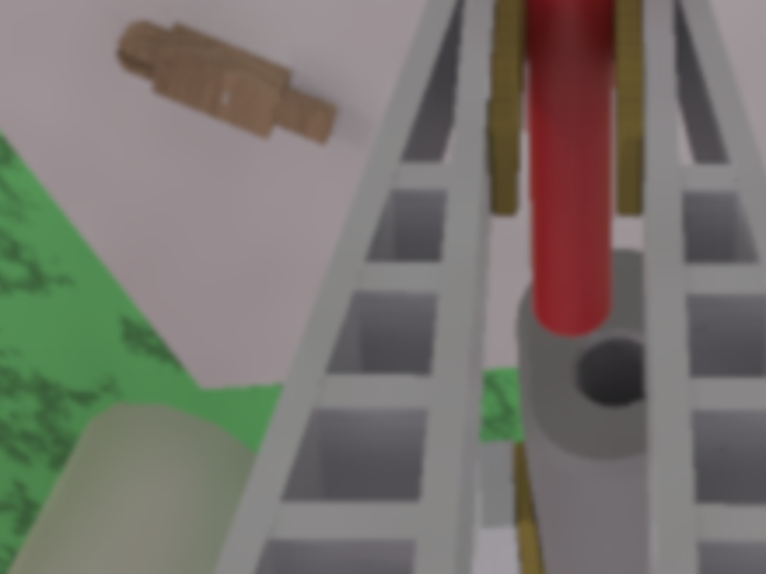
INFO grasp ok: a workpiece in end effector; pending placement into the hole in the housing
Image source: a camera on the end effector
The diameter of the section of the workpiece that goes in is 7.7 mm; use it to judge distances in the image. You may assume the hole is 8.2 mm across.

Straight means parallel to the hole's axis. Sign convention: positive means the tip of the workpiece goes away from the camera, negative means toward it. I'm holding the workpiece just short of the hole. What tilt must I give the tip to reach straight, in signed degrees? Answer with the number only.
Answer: -3.0

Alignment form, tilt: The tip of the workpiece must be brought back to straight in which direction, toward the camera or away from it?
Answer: The tip must be brought back 3.0° toward the camera.

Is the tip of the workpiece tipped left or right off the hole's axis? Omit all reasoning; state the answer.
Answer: Left
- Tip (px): [571, 302]
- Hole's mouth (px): [617, 368]
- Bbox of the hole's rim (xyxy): [576, 334, 658, 403]
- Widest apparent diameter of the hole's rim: 82 px
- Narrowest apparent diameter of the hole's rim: 69 px
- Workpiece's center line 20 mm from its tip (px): [570, 163]
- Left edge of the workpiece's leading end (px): [531, 306]
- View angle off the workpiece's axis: 36.6°
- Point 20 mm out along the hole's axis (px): [601, 230]
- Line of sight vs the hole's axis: 37.6°
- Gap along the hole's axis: 10.6 mm
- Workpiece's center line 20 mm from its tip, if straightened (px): [552, 156]
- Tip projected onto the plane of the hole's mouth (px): [580, 373]
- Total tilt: 5.3°
